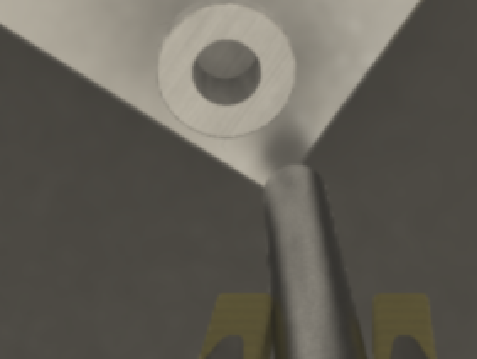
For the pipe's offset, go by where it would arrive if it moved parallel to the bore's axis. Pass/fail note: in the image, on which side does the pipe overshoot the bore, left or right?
Right
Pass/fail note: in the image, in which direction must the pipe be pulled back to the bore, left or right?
Left
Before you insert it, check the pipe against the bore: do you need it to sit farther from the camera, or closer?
Closer
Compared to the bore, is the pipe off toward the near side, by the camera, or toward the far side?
Toward the far side, 25.8 mm.
